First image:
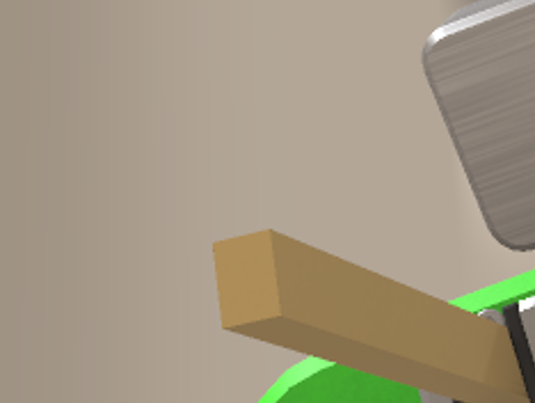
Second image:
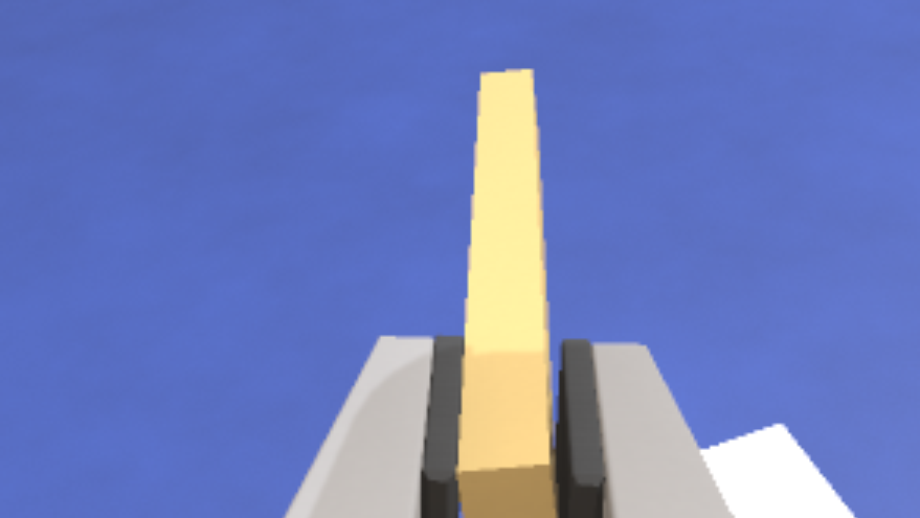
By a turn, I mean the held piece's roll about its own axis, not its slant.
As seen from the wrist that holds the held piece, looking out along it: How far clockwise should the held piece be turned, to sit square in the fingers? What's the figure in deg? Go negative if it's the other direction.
8
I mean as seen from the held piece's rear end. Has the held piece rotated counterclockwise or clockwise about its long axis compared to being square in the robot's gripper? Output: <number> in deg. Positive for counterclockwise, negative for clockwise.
8
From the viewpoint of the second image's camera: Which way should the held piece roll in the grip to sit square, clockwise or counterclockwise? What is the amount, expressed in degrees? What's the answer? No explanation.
clockwise, 8°
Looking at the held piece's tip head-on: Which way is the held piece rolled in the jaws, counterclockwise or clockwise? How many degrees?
clockwise, 8°
